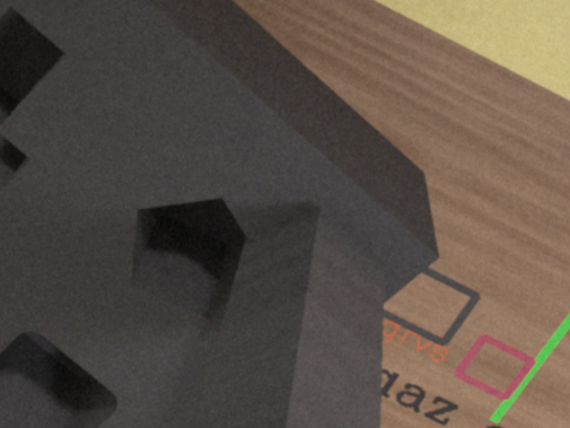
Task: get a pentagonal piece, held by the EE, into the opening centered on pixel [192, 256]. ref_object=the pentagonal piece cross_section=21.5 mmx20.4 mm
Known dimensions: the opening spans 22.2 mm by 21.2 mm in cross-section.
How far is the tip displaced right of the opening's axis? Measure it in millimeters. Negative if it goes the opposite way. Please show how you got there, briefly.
Tip at [312, 267], opening at [192, 256]
Gap along the axis ≈ 0.8 mm
Pushed straight in, it lands at [312, 264]
Its miss has a component of 119.6 px right
Scale that way ≈ 6.39 px/mm
Offset = 119.6 / 6.39 = 18.7 mm
=> +18.7

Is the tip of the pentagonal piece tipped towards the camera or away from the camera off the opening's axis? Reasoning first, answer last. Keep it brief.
If it were straight, the pentagonal piece would be seen about 33° from end-on
It's seen about 36° from end-on
Its tail end leans 36 - 33 = 3° away from the camera, so its tip points towards the camera
=> towards

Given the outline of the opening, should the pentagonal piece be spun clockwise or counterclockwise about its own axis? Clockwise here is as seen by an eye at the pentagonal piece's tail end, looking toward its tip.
clockwise

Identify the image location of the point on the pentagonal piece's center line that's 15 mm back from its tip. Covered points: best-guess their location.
[302, 332]

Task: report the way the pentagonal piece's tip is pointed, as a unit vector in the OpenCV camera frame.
[0.16, -0.33, 0.93]

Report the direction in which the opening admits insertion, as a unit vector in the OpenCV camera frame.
[0.11, -0.29, 0.95]

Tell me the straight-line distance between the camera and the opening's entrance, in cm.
14.8 cm

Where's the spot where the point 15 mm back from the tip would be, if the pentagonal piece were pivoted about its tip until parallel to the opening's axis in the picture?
[308, 329]
